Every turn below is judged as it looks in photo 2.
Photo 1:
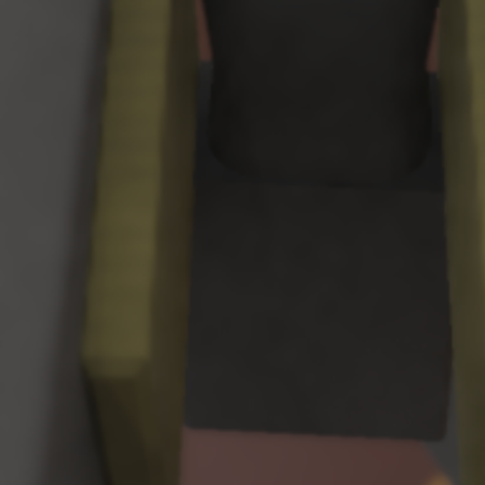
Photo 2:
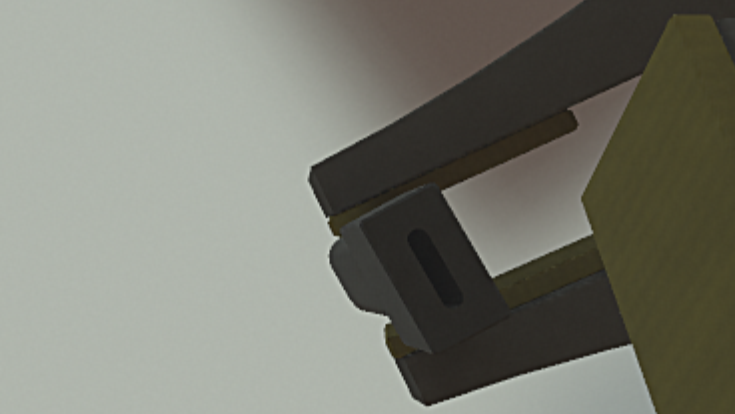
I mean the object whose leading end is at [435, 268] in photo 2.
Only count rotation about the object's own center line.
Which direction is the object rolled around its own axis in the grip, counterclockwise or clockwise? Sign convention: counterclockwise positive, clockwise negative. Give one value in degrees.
+4
